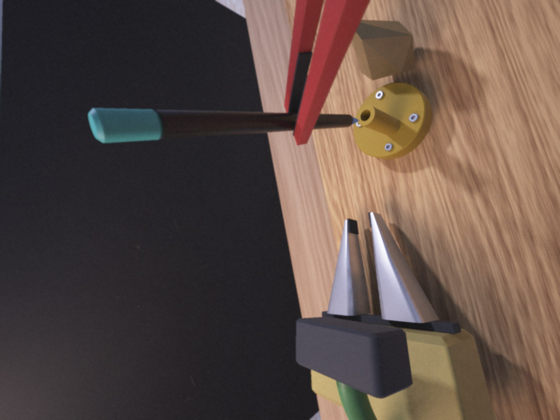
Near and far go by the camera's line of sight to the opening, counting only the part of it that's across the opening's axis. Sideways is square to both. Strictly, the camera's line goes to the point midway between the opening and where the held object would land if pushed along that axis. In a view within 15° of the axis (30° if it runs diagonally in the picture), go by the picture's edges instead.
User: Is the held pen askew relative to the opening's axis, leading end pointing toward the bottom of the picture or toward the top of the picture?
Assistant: Up
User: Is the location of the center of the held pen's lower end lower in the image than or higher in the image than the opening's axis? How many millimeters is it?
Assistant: Lower, 4.6 mm
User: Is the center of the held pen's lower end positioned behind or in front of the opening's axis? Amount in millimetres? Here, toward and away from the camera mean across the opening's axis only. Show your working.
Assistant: Leading end at x=359, y=120, opening at x=365, y=115
Gap along the axis ≈ 18.1 mm
Pushed straight in, it lands at x=372, y=125
Its miss has a component of 11.3 px toward the viewer
Scale that way ≈ 1.13 px/mm
Offset = 11.3 / 1.13 = 10.0 mm
Answer: In front, 10.0 mm
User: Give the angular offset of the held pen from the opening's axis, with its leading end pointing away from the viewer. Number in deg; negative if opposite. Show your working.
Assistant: Leading end at x=359, y=120
50 mm back along its center line: x=319, y=121
If it were straight, that would be at x=309, y=100
The difference has a component of 14.4 px toward the viewer
At about 1.3 px/mm, that's 14.4 / 1.3 = 11.1 mm
Its rear end leans asin(11.1 / 50) = 13° that way, so its leading end points away from the viewer
Answer: +13
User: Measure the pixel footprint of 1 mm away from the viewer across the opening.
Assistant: 1.1
